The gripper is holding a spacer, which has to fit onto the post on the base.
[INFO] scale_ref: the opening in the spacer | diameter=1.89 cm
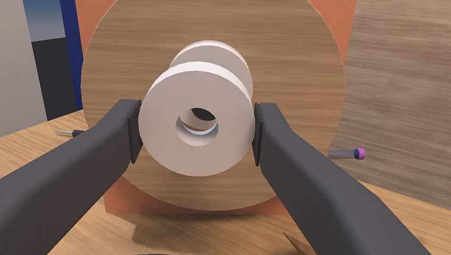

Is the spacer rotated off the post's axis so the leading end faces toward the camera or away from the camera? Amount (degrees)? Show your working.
If it were straight, the spacer would be seen about 23° from end-on
It's seen about 24° from end-on
Its back end leans 24 - 23 = 1° away from the camera, so its leading end points toward the camera
Final answer: toward, 1°
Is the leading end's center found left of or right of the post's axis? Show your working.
Leading end at (199, 114), post at (207, 107)
Gap along the axis ≈ 9.3 mm
Pushed straight on, it lands at (200, 107)
Its miss has a component of 7.1 px left
Scale that way ≈ 1.97 px/mm
Offset = 7.1 / 1.97 = 3.6 mm
Final answer: left
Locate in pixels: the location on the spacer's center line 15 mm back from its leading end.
(197, 127)
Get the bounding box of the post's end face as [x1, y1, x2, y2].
[194, 95, 219, 118]
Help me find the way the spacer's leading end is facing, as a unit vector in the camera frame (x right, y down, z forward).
[-0.01, -0.43, 0.90]
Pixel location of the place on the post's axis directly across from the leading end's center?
(206, 114)
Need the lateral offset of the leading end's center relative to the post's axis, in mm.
3.6 mm
